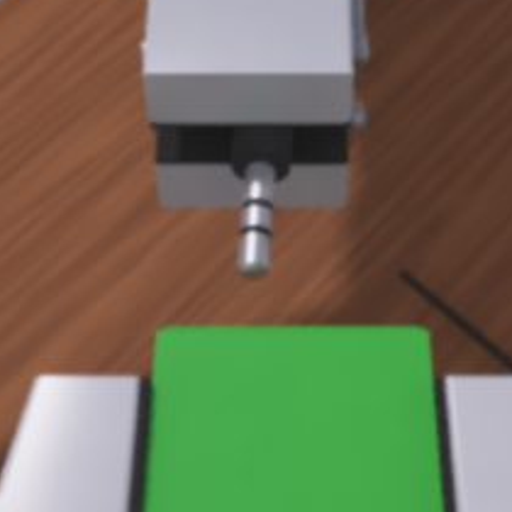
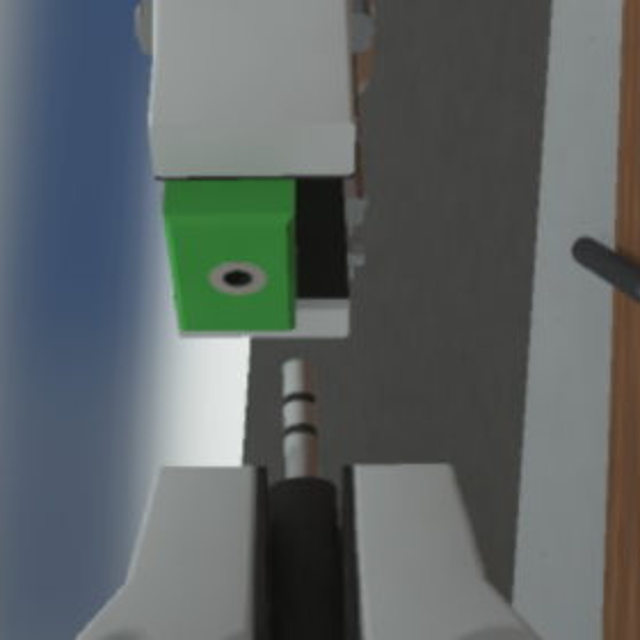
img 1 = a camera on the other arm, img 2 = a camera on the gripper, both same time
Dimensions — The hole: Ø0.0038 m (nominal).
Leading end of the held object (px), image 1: (252, 274)
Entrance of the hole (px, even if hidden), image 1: (285, 362)
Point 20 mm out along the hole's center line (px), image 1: (286, 186)
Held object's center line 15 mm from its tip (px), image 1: (261, 160)
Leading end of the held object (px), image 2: (298, 362)
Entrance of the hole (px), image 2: (238, 278)
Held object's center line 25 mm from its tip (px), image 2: (306, 605)
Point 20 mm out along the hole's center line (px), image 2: (233, 436)
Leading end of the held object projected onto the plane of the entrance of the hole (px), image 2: (296, 260)
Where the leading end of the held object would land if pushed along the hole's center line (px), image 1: (249, 394)

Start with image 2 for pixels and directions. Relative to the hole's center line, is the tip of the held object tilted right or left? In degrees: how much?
Left, 1°

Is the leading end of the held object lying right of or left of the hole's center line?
Right

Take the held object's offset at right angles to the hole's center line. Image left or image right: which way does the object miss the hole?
Image right

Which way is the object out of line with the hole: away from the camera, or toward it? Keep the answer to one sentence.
It is out of line toward the camera.

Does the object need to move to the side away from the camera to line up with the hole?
Yes

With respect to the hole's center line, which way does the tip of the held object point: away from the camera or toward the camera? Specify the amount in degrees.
Toward, 2°

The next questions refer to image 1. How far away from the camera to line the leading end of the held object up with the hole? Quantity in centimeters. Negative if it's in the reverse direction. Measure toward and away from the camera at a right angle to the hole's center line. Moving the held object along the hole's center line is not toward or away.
-0.74

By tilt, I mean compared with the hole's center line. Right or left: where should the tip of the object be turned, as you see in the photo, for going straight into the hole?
right

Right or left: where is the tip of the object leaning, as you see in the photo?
left
